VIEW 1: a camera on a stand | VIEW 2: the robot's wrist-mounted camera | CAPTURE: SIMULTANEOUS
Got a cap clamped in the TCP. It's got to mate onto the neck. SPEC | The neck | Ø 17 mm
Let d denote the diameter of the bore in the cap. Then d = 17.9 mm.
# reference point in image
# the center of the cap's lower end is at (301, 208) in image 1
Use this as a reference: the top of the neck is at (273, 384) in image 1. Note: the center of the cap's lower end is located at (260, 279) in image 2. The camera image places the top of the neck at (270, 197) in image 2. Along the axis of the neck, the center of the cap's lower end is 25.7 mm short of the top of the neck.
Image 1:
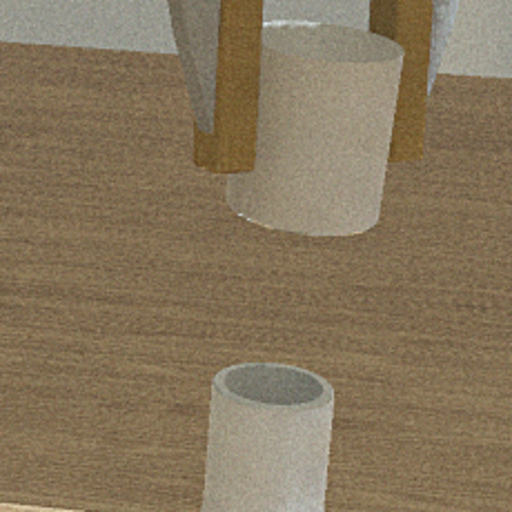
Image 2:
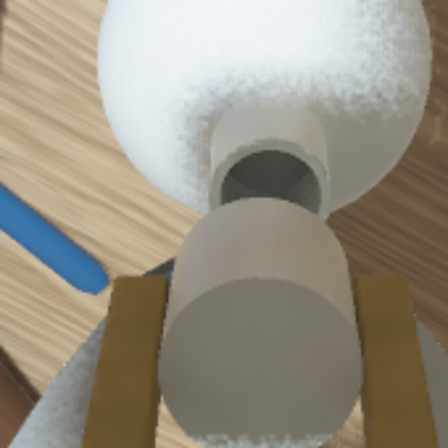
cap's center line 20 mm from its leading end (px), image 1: (320, 68)
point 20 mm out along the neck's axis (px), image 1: (284, 248)
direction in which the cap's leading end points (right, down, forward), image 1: [-0.09, 0.95, 0.29]
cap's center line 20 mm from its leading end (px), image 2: (260, 355)
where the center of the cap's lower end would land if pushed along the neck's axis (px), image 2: (258, 192)
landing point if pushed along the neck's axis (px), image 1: (285, 385)
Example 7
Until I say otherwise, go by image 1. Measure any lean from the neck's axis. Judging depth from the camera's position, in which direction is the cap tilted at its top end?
Toward the camera's position
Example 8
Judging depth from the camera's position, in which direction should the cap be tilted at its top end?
Away from the camera's position
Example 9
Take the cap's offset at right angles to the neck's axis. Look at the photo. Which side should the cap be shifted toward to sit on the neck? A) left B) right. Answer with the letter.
A
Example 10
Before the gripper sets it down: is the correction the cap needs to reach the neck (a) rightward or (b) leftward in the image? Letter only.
b
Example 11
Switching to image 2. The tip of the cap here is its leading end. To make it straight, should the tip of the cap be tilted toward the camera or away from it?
The tip should be tilted 4° toward the camera.
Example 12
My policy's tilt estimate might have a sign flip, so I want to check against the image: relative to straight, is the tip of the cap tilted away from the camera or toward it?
The tip is tilted away from the camera.
